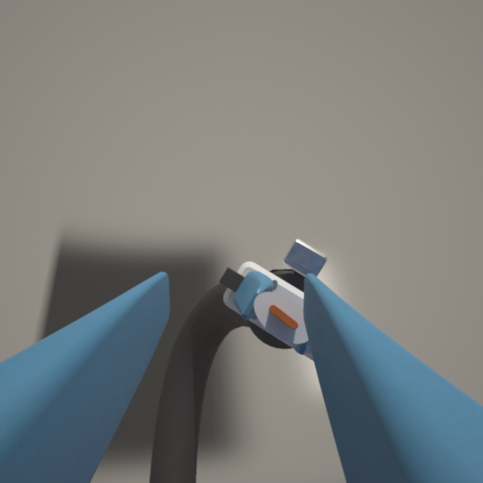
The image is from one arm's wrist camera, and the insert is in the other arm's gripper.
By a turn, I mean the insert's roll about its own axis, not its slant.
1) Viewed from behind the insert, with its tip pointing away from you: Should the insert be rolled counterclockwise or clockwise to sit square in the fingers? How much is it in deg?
clockwise, 6°
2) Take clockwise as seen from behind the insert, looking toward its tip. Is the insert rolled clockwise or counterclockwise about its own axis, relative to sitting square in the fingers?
counterclockwise
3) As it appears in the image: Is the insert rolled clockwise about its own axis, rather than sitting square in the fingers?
yes
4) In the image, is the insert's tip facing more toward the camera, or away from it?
toward
